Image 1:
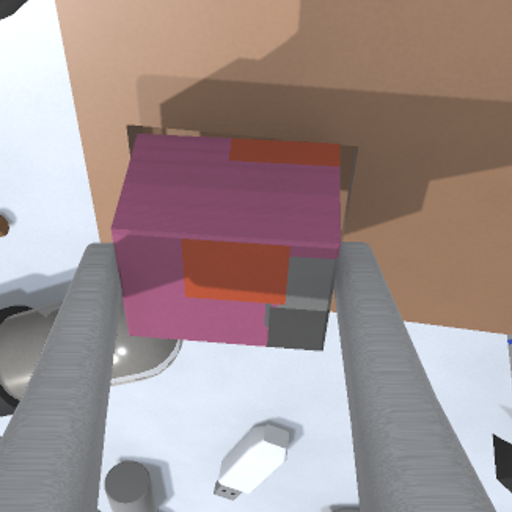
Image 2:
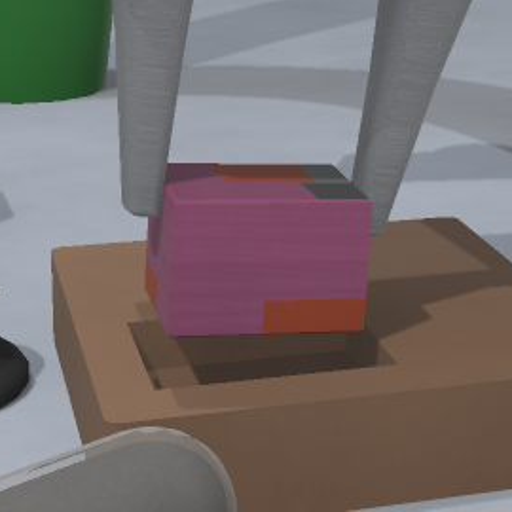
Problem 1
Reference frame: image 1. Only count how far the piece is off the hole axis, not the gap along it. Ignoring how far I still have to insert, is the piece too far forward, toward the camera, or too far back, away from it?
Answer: It's too far forward.

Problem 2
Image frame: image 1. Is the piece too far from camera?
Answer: No

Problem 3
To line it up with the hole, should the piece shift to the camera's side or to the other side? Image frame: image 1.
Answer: the other side

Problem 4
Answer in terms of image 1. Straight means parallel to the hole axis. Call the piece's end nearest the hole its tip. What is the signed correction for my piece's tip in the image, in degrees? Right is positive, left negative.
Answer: 3.9°
